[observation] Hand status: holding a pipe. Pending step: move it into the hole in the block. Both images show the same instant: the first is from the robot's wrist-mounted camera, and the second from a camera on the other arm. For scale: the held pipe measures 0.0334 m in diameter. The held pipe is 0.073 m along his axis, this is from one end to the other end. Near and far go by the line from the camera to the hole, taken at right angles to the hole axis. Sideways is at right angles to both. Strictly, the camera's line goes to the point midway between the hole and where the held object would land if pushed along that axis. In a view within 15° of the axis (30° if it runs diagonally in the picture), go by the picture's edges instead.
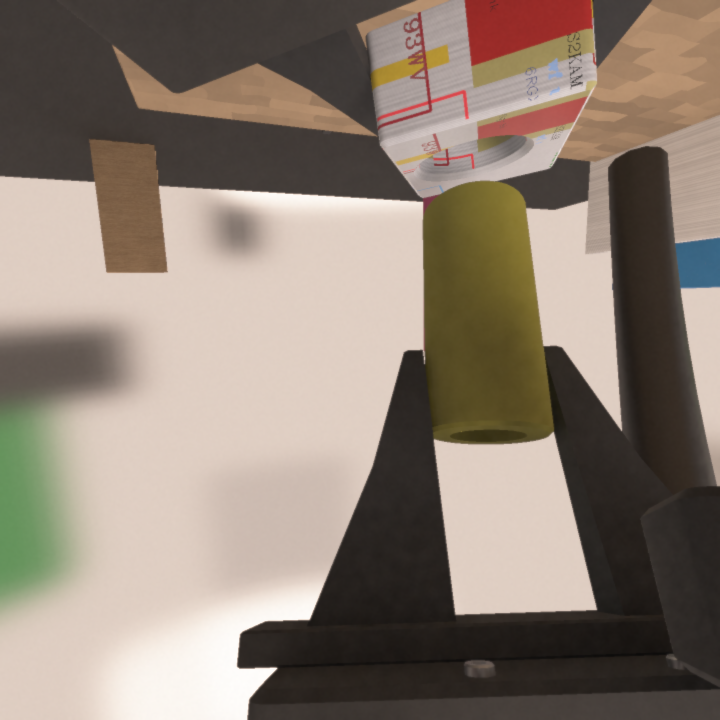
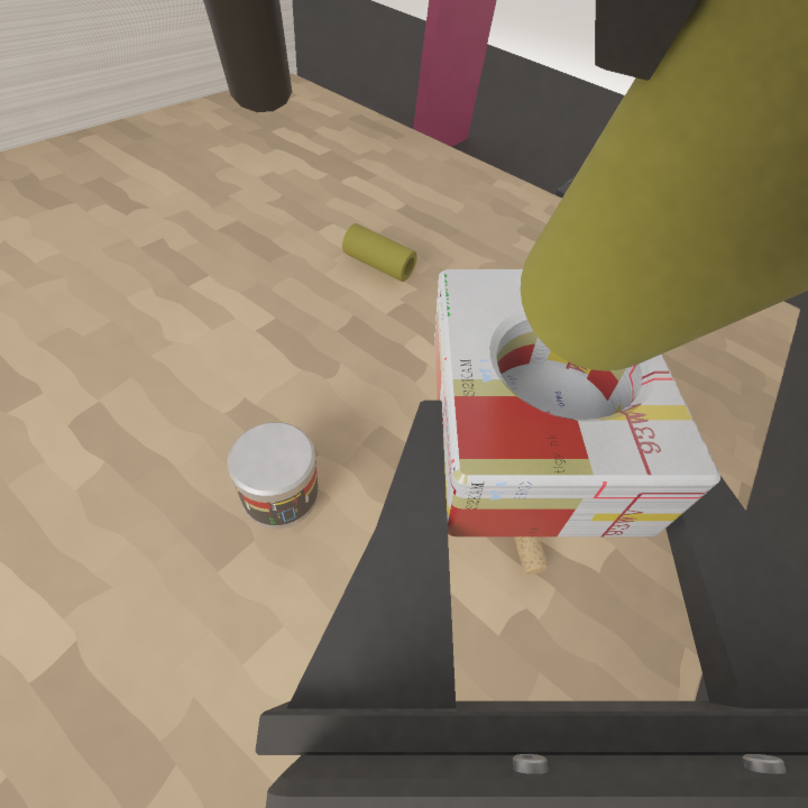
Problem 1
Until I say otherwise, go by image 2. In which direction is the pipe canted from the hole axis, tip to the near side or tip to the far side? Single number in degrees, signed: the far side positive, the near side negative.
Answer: 26

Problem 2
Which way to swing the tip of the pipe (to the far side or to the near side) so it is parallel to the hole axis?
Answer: Near side

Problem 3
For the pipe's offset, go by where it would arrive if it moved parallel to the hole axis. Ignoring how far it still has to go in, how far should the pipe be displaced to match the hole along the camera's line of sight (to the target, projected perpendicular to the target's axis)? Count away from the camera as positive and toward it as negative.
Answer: -2.0 mm

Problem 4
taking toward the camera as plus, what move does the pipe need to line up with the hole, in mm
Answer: +2.0 mm

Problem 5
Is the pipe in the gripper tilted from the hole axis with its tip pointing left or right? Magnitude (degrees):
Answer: Left, 15 degrees

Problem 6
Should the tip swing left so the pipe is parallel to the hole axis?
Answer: No
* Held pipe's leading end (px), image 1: (472, 218)
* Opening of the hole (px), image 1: (471, 161)
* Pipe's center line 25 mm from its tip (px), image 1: (477, 283)
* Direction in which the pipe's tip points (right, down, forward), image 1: [0.04, -0.94, 0.34]
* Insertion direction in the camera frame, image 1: [-0.15, -0.98, -0.14]
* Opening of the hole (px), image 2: (570, 356)
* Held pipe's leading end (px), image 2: (601, 291)
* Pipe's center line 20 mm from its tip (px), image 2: (657, 242)
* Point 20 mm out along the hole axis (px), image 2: (599, 286)
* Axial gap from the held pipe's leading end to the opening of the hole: 17.6 mm
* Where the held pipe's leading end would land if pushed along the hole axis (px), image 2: (575, 352)
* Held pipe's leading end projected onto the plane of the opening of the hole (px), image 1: (466, 163)

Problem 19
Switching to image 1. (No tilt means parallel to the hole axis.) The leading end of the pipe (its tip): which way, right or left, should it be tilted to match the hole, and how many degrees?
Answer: Left, 2°

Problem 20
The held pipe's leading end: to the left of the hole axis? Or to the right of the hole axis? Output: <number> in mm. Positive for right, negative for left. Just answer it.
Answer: -1.6

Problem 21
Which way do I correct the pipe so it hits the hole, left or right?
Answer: right

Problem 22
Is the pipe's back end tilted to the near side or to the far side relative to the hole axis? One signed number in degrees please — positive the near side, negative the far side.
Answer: 30

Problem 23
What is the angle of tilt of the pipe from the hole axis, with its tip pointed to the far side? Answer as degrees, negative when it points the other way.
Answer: 30
